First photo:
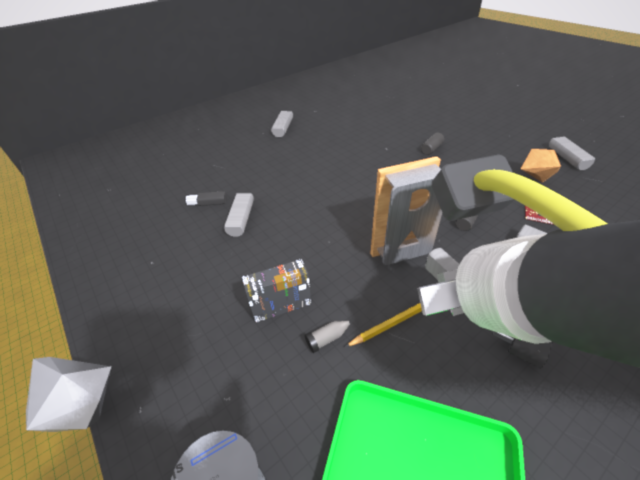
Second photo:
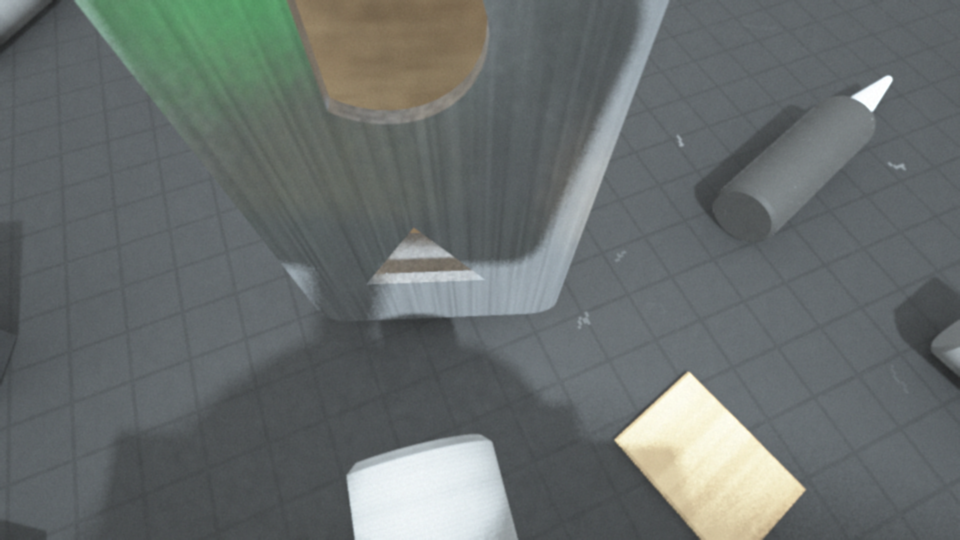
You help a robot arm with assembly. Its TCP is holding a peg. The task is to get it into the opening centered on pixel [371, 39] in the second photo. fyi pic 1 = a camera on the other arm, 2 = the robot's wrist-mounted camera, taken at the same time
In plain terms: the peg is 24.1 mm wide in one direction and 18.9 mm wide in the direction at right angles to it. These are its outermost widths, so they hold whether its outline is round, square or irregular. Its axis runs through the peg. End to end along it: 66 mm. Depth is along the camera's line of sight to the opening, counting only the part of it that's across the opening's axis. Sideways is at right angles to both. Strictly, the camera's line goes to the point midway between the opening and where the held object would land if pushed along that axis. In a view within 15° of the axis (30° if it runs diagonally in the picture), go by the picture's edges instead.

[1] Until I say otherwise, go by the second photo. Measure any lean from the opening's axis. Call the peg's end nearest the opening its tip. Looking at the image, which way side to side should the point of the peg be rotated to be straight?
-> Right
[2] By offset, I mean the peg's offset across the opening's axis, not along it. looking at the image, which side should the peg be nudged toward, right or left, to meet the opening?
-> left
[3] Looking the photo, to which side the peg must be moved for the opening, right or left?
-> Left
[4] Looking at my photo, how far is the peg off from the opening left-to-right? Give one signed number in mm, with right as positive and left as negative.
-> +6.7 mm
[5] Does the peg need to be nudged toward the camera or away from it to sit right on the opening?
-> Toward it
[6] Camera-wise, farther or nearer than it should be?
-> Farther
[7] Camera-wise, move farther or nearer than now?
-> Nearer
